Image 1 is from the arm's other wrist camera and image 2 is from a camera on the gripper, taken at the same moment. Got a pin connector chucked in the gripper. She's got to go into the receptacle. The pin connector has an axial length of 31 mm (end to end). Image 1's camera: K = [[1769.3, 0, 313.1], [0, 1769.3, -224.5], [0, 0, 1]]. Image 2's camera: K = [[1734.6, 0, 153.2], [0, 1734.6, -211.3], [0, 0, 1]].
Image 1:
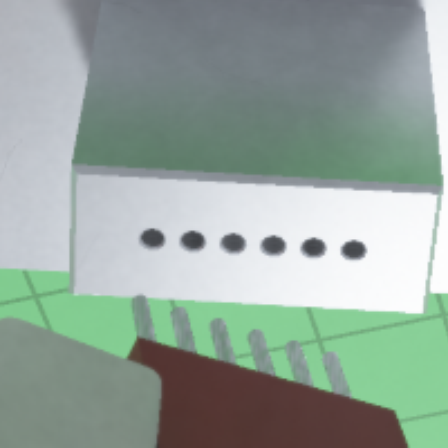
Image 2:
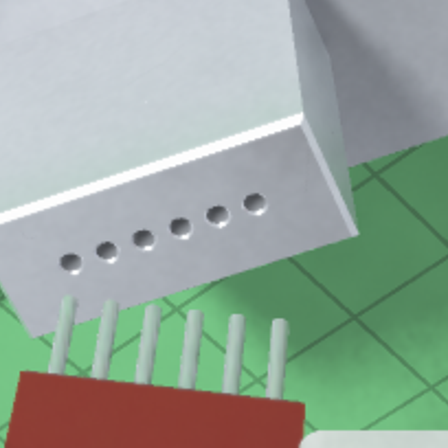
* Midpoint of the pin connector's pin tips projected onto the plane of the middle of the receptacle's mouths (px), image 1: (240, 245)
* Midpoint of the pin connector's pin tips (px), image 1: (236, 330)
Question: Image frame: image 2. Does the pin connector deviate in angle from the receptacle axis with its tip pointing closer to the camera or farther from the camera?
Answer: Closer
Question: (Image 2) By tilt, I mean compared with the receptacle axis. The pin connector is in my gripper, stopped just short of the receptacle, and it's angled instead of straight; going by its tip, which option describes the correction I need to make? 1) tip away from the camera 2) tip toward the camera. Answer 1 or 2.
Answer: 1
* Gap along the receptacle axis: 7.4 mm
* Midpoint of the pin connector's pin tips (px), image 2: (174, 311)
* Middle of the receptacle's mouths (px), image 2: (162, 234)
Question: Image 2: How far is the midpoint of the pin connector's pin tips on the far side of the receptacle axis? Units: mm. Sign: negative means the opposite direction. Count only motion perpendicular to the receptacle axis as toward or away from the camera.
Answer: -0.4
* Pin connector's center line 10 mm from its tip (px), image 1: (268, 443)
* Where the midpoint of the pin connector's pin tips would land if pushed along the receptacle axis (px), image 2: (172, 229)
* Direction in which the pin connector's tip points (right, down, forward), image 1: [-0.21, -0.32, 0.92]
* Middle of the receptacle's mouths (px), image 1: (253, 244)
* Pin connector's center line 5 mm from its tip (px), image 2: (164, 384)
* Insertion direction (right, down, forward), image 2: [0.00, -0.44, 0.90]
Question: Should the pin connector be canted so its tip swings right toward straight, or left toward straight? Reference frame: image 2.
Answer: Left
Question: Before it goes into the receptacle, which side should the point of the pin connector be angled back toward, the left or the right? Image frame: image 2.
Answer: It should be angled back toward the left.
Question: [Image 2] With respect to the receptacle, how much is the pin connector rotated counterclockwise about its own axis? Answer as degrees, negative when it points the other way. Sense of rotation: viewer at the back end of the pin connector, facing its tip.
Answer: -23
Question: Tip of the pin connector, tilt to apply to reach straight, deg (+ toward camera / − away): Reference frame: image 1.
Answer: 8°
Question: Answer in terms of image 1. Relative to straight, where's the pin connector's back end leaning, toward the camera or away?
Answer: It's leaning toward the camera.
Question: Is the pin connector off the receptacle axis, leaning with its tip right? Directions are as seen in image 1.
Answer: No
